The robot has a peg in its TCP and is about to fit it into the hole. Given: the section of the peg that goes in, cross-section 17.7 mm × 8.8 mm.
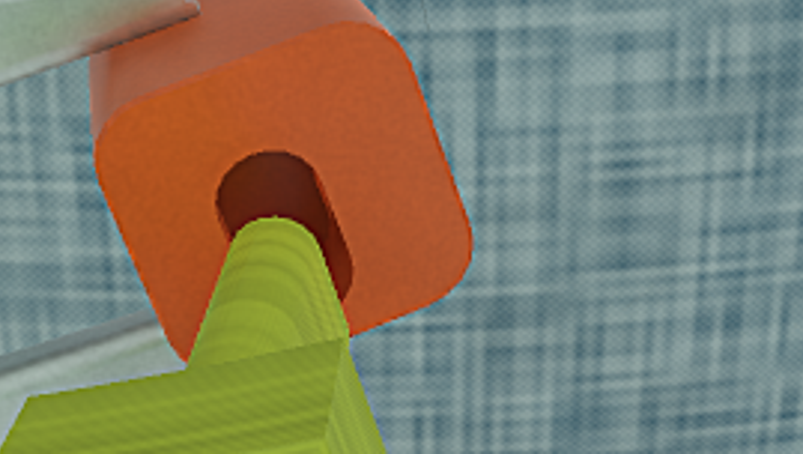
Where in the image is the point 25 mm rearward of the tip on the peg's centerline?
(252, 438)
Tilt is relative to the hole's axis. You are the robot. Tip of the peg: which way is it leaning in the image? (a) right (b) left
a
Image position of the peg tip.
(290, 297)
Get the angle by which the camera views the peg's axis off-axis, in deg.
29°
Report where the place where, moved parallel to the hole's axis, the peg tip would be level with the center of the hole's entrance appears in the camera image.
(273, 252)
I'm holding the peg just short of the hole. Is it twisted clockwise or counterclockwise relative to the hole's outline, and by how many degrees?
Clockwise, 2 degrees.
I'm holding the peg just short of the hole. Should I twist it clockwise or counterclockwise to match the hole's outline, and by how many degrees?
Counterclockwise, 2 degrees.
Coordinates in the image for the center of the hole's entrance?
(285, 238)
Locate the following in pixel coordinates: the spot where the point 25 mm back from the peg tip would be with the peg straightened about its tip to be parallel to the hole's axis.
(336, 416)
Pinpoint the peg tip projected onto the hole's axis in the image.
(303, 281)
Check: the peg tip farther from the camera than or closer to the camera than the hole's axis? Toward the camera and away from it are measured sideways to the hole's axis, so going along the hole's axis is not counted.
Farther
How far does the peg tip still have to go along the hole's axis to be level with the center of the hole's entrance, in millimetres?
11.7 mm
